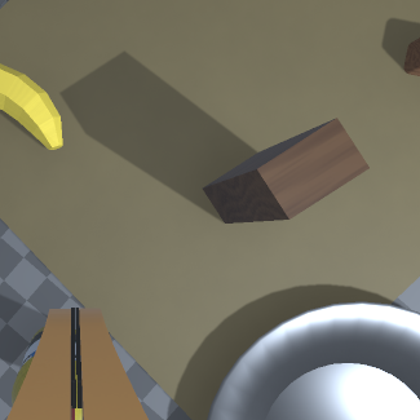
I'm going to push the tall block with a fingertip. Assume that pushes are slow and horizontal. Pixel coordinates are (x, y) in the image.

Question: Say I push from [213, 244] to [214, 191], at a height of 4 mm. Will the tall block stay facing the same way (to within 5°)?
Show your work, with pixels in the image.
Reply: In the image, it goes mostly up.
The center of mass is at [271, 180]. Projected to the push's height, it's at [243, 187].
The push's line passes left of the center of mass.
Pushing up, left of the center of mass, turns it clockwise.
Answer: No
